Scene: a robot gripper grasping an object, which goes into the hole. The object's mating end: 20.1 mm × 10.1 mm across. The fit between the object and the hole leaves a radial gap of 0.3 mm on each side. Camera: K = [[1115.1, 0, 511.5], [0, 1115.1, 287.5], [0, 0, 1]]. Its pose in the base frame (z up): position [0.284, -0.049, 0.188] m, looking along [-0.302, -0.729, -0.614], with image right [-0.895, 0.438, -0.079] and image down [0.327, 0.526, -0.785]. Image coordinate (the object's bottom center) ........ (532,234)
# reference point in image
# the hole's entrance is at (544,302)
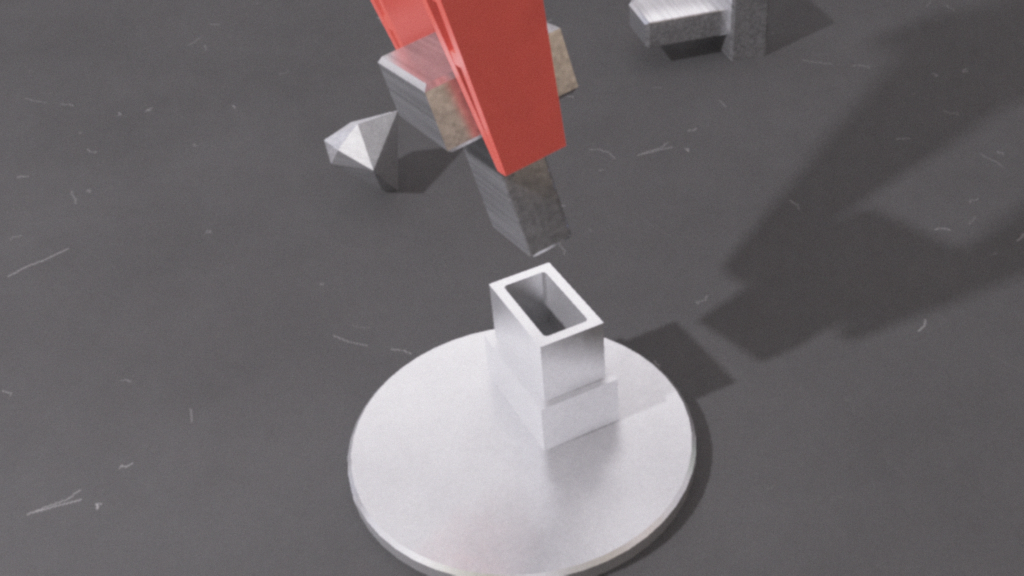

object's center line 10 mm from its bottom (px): (518,193)
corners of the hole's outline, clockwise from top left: (502,286), (544,270), (589,320), (544,337)
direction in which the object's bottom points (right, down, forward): [0.31, 0.81, 0.49]
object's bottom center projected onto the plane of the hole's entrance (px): (538,305)
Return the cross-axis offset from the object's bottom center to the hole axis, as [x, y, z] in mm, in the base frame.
[-1.5, 0.0, 0.0]
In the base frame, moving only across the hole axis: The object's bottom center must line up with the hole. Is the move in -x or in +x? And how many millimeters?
-x, 1.5 mm
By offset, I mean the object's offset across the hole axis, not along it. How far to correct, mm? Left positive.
-1.4 mm
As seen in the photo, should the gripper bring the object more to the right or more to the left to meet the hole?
It should bring it more to the right.
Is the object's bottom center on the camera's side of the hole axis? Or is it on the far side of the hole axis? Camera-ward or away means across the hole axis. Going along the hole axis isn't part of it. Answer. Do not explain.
camera's side
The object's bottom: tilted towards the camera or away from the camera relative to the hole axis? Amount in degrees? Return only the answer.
towards, 7.0°
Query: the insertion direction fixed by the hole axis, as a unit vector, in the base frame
[0.00, 0.00, -1.00]
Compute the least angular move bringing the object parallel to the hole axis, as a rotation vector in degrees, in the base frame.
[-12, -9, 0]
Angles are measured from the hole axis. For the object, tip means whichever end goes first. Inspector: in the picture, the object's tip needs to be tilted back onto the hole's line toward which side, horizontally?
Left
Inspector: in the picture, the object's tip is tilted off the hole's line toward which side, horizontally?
Right
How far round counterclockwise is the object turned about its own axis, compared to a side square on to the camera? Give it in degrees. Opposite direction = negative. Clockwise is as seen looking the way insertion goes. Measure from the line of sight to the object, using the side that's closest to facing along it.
16.4
